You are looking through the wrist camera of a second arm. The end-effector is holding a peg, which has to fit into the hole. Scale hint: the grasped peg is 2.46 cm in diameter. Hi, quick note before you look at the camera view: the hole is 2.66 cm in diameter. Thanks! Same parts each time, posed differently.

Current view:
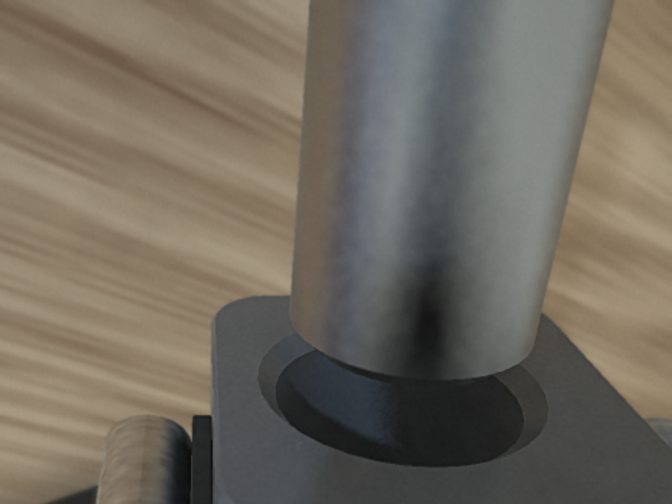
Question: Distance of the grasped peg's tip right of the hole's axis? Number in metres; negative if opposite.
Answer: 0.0001
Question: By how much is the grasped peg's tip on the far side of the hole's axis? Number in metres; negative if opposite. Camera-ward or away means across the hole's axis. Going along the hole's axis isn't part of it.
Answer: -0.0004
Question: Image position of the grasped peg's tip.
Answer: (405, 336)

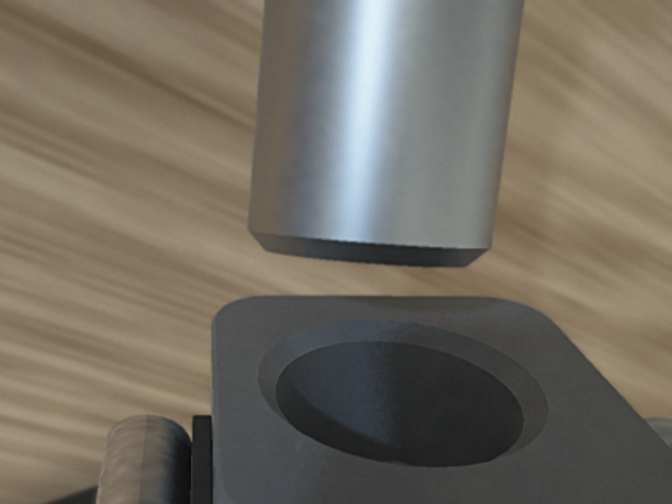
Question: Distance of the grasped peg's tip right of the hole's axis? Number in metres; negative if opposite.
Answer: -0.0052
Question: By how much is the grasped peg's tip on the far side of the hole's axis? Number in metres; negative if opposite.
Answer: 0.0014
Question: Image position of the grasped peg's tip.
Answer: (363, 257)

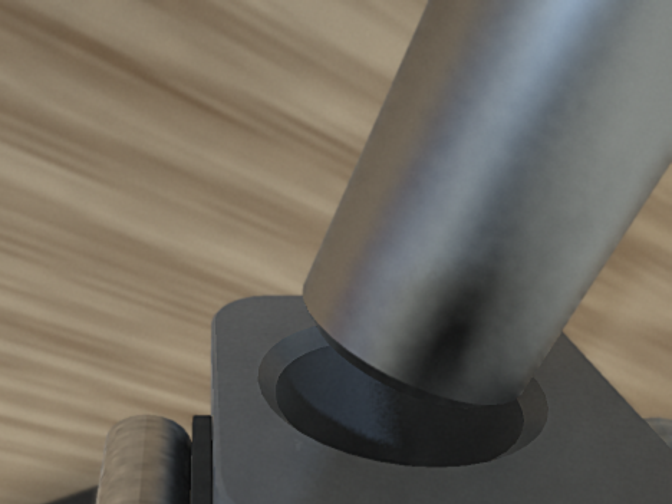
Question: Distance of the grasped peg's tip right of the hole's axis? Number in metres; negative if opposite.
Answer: 0.0000
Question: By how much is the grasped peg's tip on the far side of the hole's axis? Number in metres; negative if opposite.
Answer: -0.0005
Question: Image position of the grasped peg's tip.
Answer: (403, 346)
